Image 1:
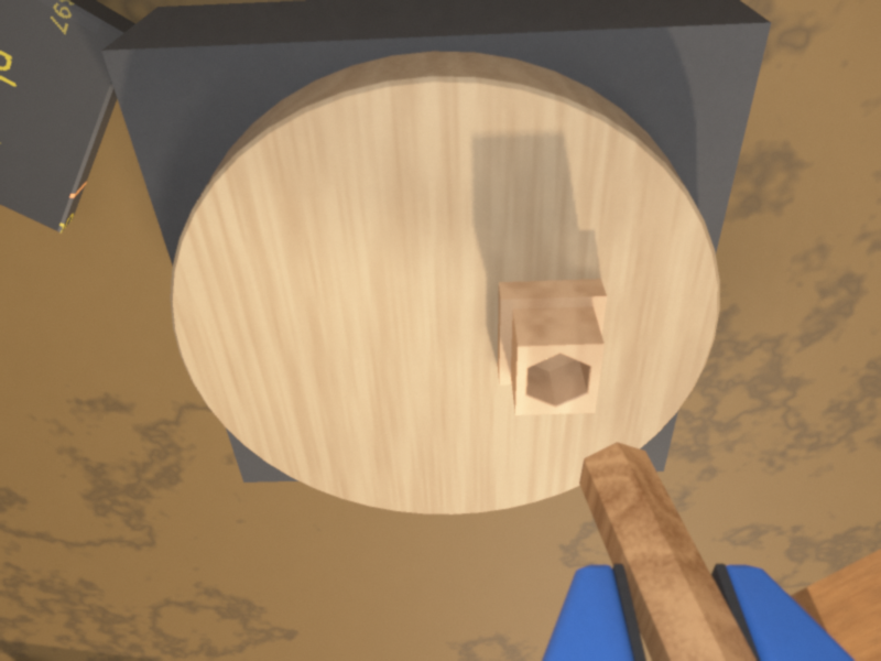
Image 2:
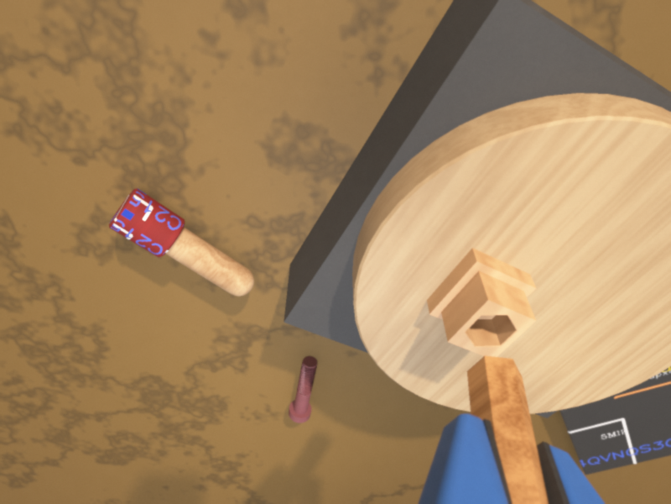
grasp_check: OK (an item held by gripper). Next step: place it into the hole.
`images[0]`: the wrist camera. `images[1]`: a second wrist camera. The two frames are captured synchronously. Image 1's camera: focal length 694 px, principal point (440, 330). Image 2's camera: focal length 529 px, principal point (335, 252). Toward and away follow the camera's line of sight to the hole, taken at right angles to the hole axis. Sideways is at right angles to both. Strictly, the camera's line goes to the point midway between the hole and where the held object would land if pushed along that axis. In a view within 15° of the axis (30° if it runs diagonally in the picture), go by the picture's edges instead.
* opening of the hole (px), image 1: (557, 381)
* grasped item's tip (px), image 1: (611, 466)
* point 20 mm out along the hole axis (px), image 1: (577, 479)
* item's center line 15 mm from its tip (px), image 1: (653, 555)
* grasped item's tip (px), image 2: (494, 373)
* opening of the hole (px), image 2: (491, 331)
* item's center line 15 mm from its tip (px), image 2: (503, 437)
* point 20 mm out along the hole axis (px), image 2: (515, 407)
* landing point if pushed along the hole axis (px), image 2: (477, 316)
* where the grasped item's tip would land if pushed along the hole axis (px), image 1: (592, 391)
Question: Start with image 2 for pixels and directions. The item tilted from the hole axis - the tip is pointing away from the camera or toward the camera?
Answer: away
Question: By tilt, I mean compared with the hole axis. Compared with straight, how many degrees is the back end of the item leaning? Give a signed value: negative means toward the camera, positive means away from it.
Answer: -7°
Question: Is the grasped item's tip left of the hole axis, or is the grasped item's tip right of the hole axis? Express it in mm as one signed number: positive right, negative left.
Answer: -2
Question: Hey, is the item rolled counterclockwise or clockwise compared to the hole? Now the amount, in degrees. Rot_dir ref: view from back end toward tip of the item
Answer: 2° clockwise
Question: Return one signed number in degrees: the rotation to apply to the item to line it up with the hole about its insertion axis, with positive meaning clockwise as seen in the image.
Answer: -2
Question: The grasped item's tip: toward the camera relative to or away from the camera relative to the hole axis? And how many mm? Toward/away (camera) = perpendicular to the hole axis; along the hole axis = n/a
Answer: 6 mm toward
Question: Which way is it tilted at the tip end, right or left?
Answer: right
